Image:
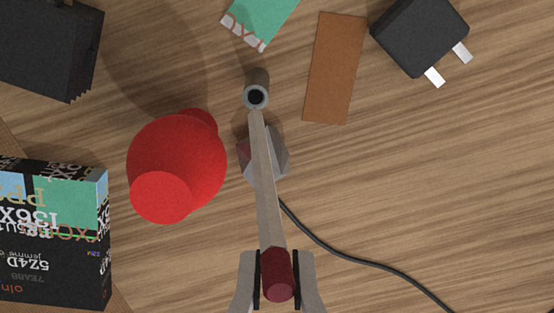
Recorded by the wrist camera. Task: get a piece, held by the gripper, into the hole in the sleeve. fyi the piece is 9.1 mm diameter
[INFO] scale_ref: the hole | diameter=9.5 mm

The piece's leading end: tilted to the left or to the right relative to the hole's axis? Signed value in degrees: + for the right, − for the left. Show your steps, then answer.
Leading end at [254, 107]
50 mm back along its center line: [259, 142]
If it were straight, that would be at [248, 142]
The difference has a component of 10.1 px to the right
At about 2.07 px/mm, that's 10.1 / 2.07 = 4.9 mm
Its rear end leans asin(4.9 / 50) = 6° that way, so its leading end points to the left
Final answer: -6

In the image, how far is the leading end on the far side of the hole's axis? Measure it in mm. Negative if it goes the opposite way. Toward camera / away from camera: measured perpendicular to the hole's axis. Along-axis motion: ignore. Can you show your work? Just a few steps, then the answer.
Leading end at [254, 107], hole at [255, 97]
Gap along the axis ≈ 3.7 mm
Pushed straight in, it lands at [254, 105]
Its miss has a component of 8.1 px further from the camera
Scale that way ≈ 1.59 px/mm
Offset = 8.1 / 1.59 = 5.1 mm
Final answer: 5.1
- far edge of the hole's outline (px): [254, 105]
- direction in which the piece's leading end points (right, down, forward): [-0.10, -0.45, 0.89]
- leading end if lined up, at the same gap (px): [255, 99]
